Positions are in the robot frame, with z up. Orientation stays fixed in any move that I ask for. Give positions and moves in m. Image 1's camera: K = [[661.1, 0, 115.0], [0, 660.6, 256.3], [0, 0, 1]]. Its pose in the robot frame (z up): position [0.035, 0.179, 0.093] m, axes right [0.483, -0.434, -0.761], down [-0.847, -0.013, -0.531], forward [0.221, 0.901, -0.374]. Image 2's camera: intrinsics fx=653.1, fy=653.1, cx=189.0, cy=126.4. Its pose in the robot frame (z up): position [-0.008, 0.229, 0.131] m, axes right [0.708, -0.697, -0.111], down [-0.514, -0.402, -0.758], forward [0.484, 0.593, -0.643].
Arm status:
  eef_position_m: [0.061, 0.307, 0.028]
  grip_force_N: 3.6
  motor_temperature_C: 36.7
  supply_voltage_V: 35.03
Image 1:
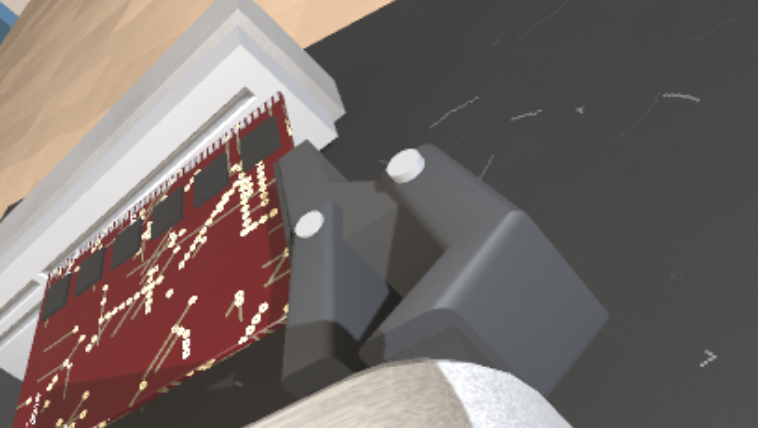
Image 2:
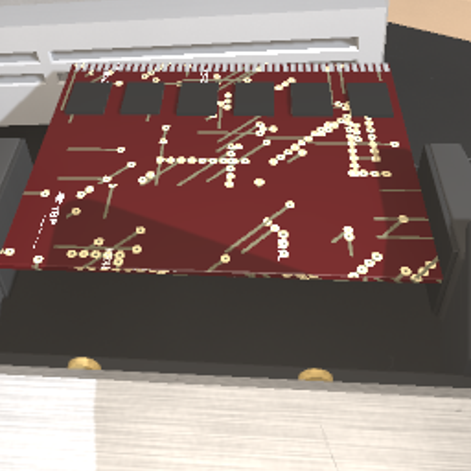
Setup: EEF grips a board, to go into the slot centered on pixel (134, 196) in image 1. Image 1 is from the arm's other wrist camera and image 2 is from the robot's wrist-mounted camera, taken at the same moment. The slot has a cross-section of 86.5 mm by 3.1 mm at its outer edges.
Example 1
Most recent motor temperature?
36.7 C
